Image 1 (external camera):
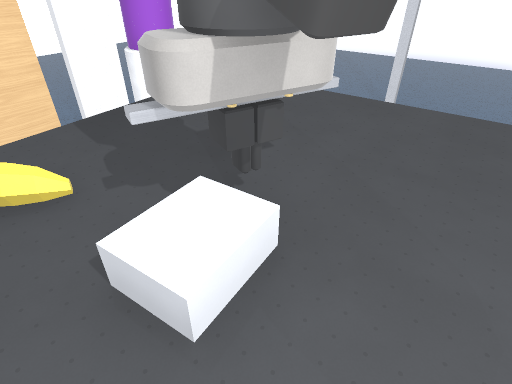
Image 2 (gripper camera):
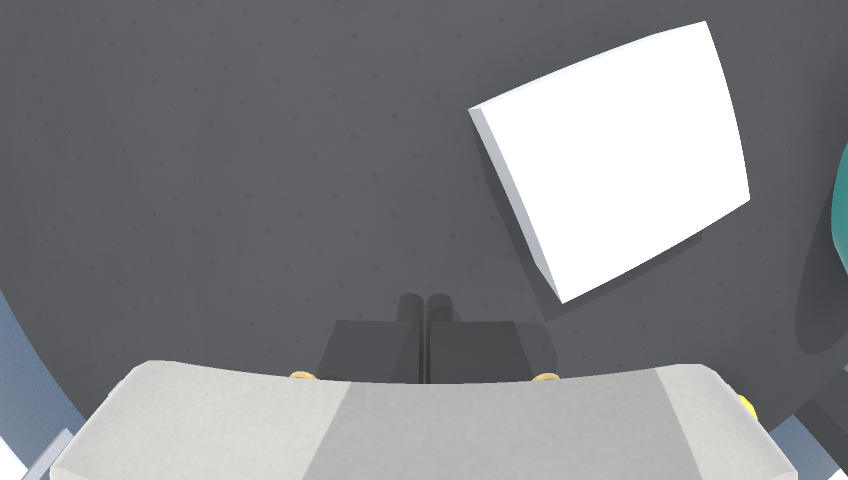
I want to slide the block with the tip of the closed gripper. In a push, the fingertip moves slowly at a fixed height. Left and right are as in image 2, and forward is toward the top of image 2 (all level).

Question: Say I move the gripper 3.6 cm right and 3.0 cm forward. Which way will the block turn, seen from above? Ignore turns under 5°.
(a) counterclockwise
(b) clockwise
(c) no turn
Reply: c
